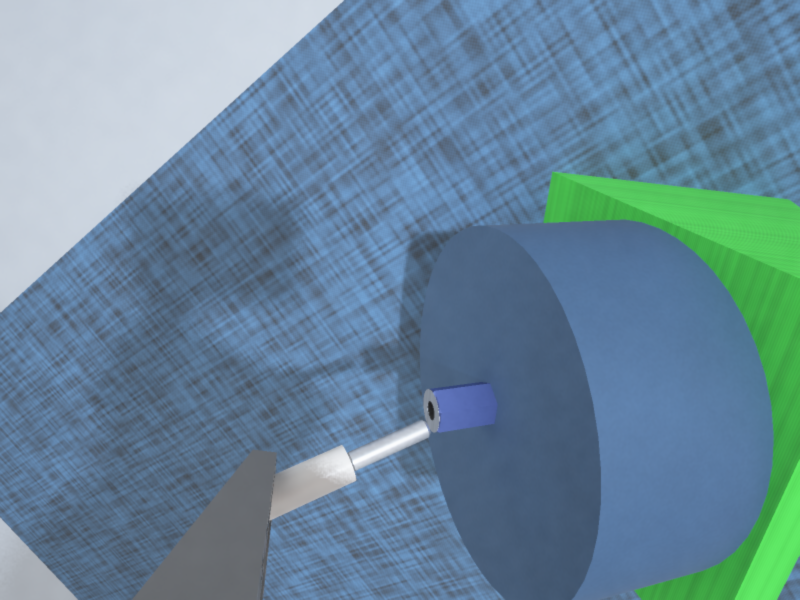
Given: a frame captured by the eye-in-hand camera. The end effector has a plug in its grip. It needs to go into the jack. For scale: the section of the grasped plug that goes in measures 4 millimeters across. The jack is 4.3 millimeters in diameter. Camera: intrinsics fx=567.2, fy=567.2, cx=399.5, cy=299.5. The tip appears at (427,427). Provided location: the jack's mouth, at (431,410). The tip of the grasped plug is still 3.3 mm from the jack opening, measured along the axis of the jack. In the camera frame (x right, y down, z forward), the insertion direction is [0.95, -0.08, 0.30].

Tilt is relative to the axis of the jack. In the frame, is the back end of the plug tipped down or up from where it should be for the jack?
down
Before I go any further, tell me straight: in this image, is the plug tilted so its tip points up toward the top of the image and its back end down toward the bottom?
Yes
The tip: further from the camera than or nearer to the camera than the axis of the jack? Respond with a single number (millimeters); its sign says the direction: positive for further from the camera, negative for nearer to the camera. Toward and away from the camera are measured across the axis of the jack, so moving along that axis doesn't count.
-5.3
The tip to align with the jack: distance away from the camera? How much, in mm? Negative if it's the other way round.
5.3
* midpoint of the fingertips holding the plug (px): (262,488)
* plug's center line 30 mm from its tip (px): (292,488)
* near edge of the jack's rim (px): (434,410)
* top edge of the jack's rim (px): (429,400)
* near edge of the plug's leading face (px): (429,427)
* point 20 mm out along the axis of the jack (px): (343,423)
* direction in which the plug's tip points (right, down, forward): [0.90, -0.33, 0.29]
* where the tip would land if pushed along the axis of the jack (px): (441,425)
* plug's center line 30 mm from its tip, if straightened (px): (283,449)
